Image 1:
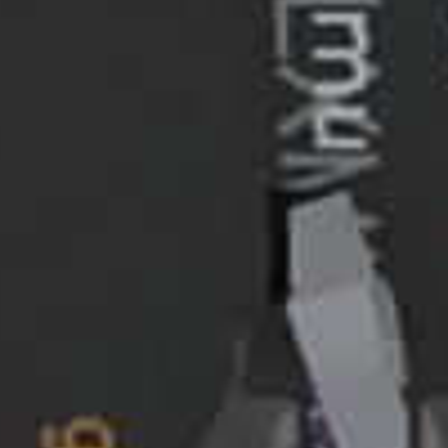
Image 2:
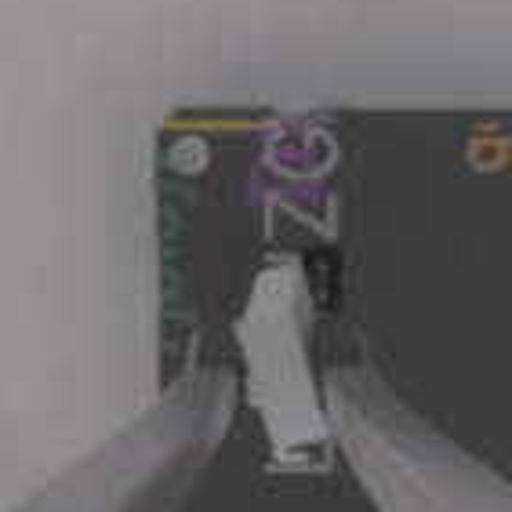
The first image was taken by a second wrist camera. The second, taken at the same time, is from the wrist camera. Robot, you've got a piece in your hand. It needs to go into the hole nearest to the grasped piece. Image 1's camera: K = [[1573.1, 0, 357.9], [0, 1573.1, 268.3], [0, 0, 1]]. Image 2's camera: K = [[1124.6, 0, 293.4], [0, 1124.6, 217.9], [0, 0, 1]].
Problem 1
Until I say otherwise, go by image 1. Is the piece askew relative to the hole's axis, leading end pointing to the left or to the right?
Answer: left
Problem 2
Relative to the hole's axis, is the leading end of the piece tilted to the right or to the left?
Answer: left
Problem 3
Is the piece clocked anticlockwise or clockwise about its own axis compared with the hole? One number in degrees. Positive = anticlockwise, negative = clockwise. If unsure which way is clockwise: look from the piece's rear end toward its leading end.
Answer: 17
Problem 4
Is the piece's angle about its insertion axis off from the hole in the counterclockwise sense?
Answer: Yes.
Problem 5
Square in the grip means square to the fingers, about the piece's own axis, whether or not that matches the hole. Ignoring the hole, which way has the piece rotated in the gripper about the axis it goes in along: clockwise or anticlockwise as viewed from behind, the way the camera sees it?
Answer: anticlockwise
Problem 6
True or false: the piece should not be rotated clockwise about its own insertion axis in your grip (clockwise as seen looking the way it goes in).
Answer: False
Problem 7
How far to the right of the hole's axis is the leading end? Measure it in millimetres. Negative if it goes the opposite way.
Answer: 4.5
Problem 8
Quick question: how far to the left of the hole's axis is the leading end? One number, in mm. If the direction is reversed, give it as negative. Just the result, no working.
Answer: -4.5
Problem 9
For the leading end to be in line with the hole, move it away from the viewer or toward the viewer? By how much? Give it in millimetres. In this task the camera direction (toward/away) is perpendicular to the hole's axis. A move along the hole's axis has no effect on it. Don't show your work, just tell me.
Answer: away, 1.4 mm
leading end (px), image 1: [339, 265]
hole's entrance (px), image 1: [299, 255]
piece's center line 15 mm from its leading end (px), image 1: [346, 318]
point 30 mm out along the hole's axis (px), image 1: [287, 369]
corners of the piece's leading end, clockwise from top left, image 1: [287, 208], [347, 190], [390, 319], [331, 337]
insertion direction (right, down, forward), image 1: [0.00, -0.36, 0.93]
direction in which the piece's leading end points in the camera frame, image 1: [-0.06, -0.35, 0.93]
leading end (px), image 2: [293, 314]
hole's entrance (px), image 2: [322, 297]
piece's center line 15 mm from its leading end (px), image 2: [288, 346]
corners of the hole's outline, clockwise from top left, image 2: [300, 247], [345, 247], [343, 346], [299, 345]
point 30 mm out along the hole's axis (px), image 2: [330, 360]
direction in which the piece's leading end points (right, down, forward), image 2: [0.05, -0.21, 0.98]
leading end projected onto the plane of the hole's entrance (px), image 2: [292, 304]
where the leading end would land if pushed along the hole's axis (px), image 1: [340, 246]
